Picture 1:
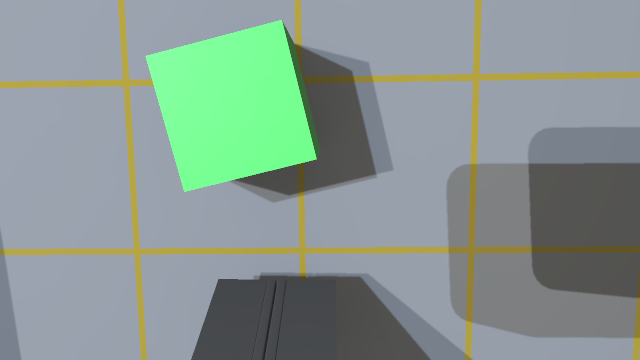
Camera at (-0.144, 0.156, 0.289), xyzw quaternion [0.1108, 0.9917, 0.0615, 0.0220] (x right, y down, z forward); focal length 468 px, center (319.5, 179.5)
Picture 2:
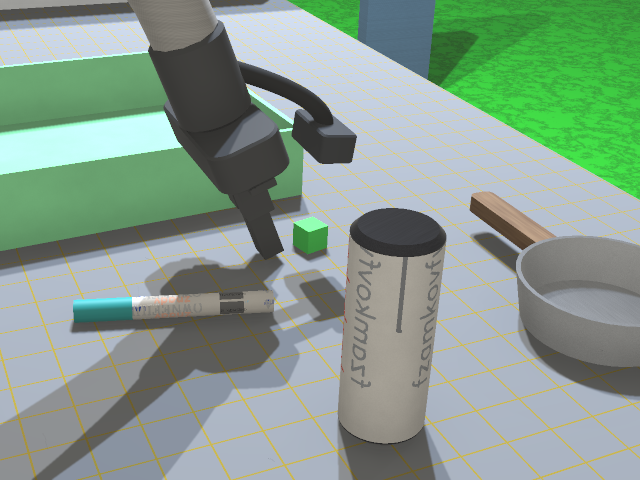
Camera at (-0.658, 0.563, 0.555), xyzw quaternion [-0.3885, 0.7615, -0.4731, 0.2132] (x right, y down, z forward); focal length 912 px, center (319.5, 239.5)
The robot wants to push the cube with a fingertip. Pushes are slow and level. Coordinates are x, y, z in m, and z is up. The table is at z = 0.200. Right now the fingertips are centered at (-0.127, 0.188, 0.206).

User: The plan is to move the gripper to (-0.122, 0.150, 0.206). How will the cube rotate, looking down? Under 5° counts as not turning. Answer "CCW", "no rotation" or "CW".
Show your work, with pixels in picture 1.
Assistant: The push goes from (279, 315) to (203, 118).
In picture 1, it goes mostly up.
The center of mass is at (245, 109). Projected to the push's height, it's at (249, 110).
The push's line passes left of the center of mass.
Pushing up, left of the center of mass, turns it clockwise.
Answer: CW

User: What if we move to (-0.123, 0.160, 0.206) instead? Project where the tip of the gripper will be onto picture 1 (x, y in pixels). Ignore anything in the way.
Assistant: (224, 170)
